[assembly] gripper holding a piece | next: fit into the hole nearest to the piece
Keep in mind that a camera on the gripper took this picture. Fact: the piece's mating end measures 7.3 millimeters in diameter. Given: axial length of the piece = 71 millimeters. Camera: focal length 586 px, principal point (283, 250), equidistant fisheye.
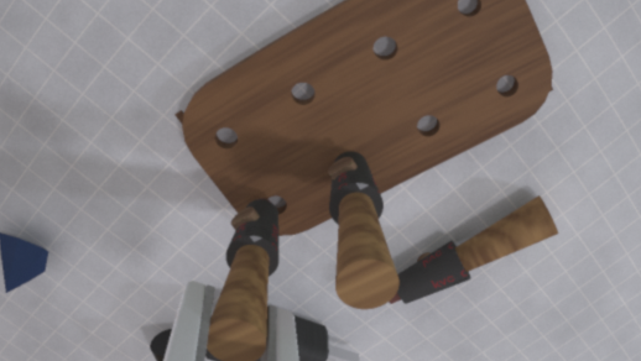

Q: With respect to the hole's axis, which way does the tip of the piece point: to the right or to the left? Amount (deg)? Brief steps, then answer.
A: Tip at (263, 206)
50 mm back along its center line: (245, 292)
If it were straight, that would be at (253, 295)
The difference has a component of 8.3 px to the left
At about 3.46 px/mm, that's 8.3 / 3.46 = 2.4 mm
Its tail end leans asin(2.4 / 50) = 3° that way, so its tip points to the right
Final answer: Right, 3°
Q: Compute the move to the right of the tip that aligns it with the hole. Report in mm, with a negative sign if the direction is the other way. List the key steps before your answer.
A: Tip at (263, 206), hole at (276, 205)
Gap along the axis ≈ 1.5 mm
Pushed straight in, it lands at (263, 204)
Its miss has a component of 12.6 px to the left
Scale that way ≈ 2.77 px/mm
Offset = 12.6 / 2.77 = 4.5 mm
Final answer: 4.5
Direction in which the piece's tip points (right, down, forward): [0.08, -0.56, 0.82]
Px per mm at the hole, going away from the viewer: 2.4
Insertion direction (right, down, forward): [0.03, -0.58, 0.81]
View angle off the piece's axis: 31°
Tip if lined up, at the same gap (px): (275, 207)
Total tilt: 3°
